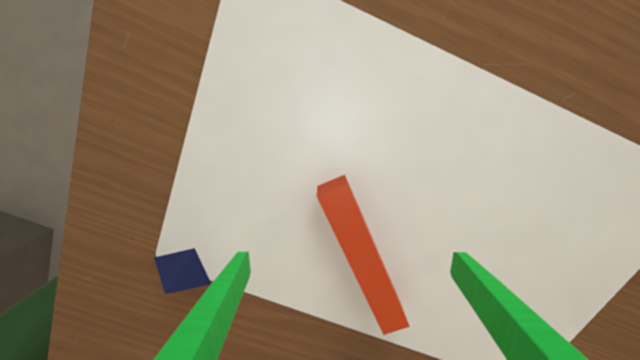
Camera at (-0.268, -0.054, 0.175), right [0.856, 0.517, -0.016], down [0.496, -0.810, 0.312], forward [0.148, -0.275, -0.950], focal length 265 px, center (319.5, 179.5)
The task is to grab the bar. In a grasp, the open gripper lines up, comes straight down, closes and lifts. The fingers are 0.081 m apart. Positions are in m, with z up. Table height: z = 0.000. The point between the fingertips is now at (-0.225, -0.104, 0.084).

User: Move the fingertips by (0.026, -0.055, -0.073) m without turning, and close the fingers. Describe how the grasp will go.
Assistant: A finger hits the bar on the way in.

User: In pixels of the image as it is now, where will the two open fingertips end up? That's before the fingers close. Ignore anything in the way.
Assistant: (274, 271) and (384, 271)

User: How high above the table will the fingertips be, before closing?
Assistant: 0.011 m

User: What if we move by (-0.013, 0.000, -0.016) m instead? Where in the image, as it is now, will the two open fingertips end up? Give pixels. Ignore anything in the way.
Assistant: (233, 227) and (411, 226)

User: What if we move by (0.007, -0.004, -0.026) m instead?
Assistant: (271, 243) and (432, 243)

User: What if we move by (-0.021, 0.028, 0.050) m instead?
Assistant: (144, 266) and (592, 267)

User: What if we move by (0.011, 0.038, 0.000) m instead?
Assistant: (321, 200) and (543, 200)
